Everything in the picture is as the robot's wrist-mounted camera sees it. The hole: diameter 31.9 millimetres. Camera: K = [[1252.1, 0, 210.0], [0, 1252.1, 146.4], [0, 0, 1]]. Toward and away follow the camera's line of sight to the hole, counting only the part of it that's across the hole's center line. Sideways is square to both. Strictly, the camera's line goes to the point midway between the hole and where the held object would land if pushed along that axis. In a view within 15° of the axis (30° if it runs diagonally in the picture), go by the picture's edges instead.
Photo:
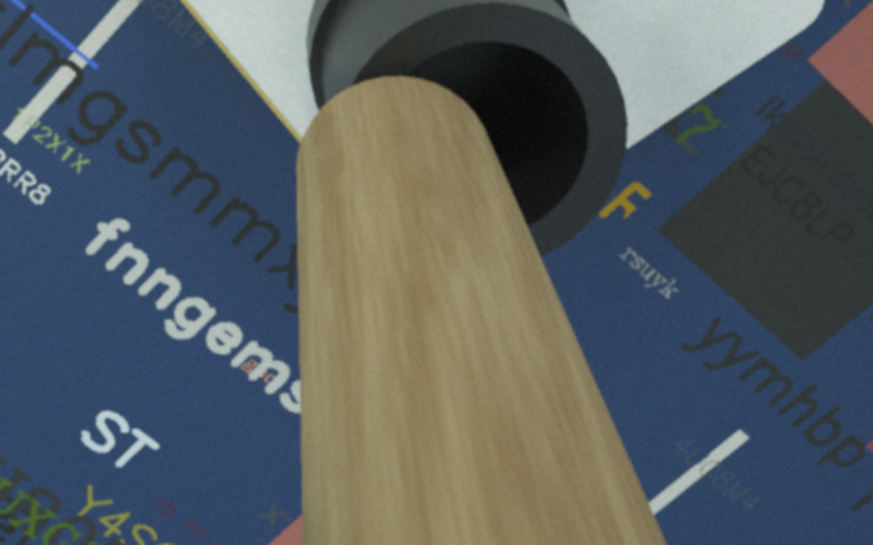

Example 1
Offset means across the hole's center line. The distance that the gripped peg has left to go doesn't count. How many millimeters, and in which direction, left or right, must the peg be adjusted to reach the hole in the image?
13.2 mm, right

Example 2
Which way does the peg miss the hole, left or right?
left

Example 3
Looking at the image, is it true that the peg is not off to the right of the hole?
Yes

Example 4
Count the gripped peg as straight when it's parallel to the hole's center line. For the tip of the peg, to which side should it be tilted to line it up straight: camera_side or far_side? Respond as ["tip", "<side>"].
["tip", "camera_side"]

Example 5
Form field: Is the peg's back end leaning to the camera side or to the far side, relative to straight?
The back end leans 2° to the camera side.

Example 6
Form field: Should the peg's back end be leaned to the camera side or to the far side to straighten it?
The back end should be leaned 2° to the far side.
